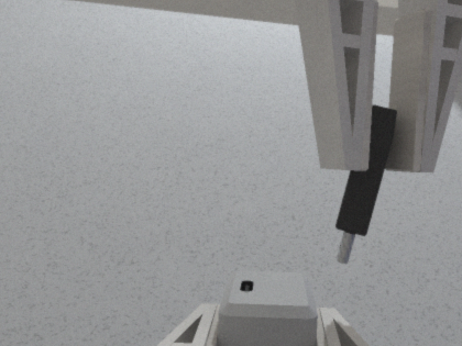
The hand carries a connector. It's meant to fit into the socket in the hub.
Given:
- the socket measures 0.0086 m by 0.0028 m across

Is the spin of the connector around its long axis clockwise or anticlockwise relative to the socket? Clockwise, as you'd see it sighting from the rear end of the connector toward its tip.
clockwise

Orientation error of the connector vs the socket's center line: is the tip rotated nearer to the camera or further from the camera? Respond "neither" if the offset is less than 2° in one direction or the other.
nearer

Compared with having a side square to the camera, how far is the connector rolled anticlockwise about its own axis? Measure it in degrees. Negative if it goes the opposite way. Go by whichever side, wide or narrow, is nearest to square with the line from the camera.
3

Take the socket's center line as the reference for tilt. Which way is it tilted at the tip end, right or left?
left

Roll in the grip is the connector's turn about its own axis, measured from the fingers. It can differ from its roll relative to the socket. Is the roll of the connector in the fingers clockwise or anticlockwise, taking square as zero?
clockwise

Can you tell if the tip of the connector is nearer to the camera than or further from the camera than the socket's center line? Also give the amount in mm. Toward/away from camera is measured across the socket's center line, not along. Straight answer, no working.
further, 2 mm

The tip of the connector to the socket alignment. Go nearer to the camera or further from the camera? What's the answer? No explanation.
nearer
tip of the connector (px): (341, 261)
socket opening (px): (246, 286)
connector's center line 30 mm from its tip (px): (377, 132)
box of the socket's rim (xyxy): [239, 280, 253, 291]
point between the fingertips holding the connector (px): (376, 170)
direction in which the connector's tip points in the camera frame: [-0.25, 0.96, 0.07]
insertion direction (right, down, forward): [-0.04, 0.98, 0.20]
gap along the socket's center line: 6 mm
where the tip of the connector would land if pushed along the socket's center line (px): (340, 287)
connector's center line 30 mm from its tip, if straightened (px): (350, 127)
